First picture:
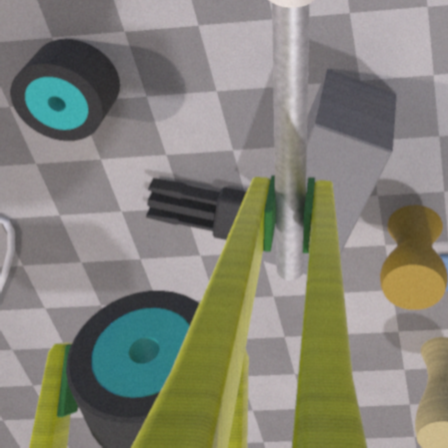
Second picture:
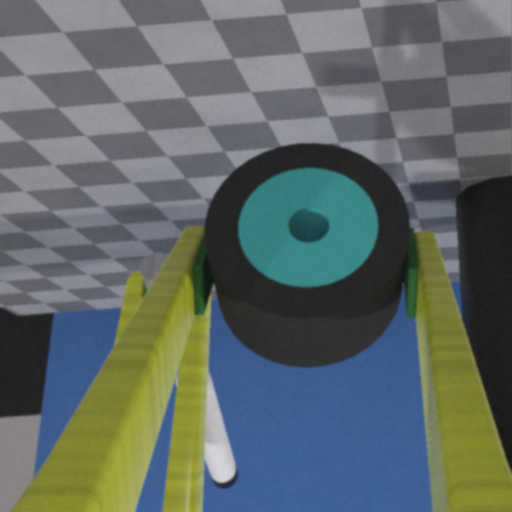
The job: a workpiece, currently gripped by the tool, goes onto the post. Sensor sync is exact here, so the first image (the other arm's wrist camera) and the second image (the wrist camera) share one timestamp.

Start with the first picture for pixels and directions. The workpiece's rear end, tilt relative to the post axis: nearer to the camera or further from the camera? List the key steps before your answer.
Leading end at (144, 350)
10 mm back along its center line: (151, 374)
If it were straight, that would be at (150, 376)
The difference has a component of 1.8 px further from the camera
At about 4.1 px/mm, that's 1.8 / 4.1 = 0.4 mm
Its rear end leans asin(0.4 / 10) = 2° that way, so its leading end points nearer to the camera
Answer: Further
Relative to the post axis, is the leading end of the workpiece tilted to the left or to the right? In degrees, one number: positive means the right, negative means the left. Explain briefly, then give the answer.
Leading end at (144, 350)
10 mm back along its center line: (151, 374)
If it were straight, that would be at (150, 376)
The difference has a component of 1.9 px to the right
At about 4.97 px/mm, that's 1.9 / 4.97 = 0.4 mm
Its rear end leans asin(0.4 / 10) = 2° that way, so its leading end points to the left
Answer: -2
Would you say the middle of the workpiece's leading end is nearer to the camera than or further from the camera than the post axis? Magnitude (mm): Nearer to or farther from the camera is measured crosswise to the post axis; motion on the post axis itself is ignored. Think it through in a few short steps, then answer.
The first picture: leading end at (144, 350), post at (290, 269)
The second picture: leading end at (311, 282), post at (155, 266)
Let g be the gap along the axis, d the offset away from the first picture's camera, and s the offset to the right in the first picture
s ≈ -30.2 mm
In the first picture it looks 15.8 mm out along the axis: 0.62 g - 0.77 d - 0.12 s = 15.8
In the second picture it looks -10.8 mm out along the axis: 0.45 g + 0.7 d + 0.55 s = -10.8
Solving: g = 16.7 mm, d = -2.4 mm
Answer: 2.4 mm nearer
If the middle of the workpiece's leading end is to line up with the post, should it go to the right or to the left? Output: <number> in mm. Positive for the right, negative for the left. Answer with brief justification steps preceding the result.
Leading end at (144, 350), post at (290, 269)
Gap along the axis ≈ 16.5 mm
Pushed straight on, it lands at (133, 301)
Its miss has a component of 159.7 px to the left
Scale that way ≈ 5.28 px/mm
Offset = 159.7 / 5.28 = 30.2 mm
Answer: 30.2
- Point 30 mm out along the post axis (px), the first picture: (290, 352)
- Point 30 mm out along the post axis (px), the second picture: (128, 183)
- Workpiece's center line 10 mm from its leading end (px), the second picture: (310, 253)
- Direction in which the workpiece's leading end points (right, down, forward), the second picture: [-0.12, 0.57, 0.81]
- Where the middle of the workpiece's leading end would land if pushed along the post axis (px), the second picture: (311, 320)
